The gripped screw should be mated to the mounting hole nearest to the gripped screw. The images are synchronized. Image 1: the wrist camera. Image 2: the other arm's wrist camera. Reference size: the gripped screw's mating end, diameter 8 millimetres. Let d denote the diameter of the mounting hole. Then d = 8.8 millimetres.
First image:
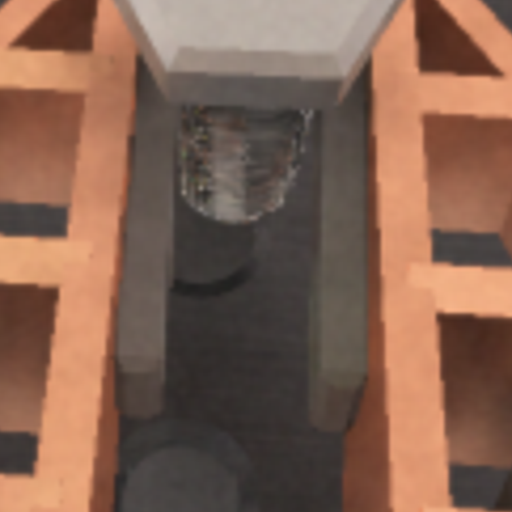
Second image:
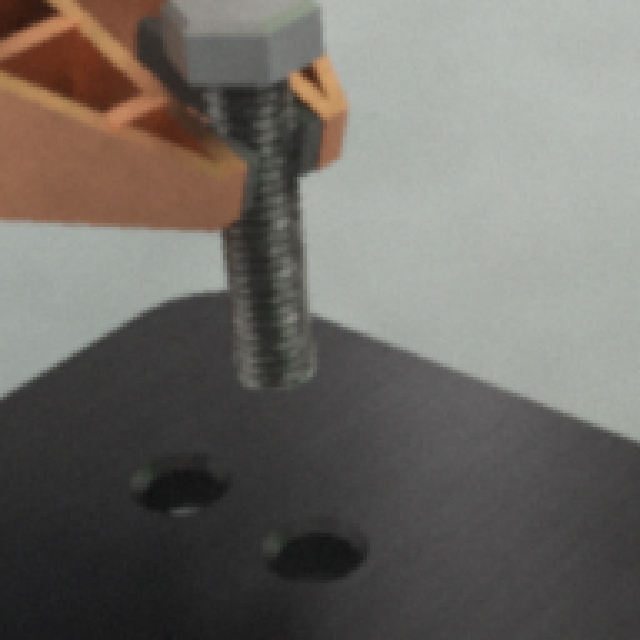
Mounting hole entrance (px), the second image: (315, 549)
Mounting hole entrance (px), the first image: (199, 222)
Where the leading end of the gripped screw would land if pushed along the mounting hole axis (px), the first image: (224, 240)
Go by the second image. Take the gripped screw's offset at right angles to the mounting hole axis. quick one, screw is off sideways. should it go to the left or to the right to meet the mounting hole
to the right
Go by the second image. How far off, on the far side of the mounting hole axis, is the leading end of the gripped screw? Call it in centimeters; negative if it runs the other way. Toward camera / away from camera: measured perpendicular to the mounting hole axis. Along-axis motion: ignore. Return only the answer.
-0.06
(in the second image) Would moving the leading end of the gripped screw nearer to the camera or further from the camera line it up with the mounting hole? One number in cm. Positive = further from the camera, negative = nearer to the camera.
0.06
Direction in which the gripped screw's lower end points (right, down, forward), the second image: [0.07, 0.83, 0.55]
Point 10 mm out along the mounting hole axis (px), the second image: (308, 472)
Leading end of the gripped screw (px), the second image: (276, 371)
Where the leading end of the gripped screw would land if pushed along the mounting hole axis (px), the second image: (294, 554)
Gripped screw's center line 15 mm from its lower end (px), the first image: (241, 92)
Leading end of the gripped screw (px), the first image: (233, 162)
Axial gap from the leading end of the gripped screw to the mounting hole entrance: 2.30 cm
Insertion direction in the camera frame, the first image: [0.04, 0.35, 0.93]
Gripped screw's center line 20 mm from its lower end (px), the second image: (258, 190)
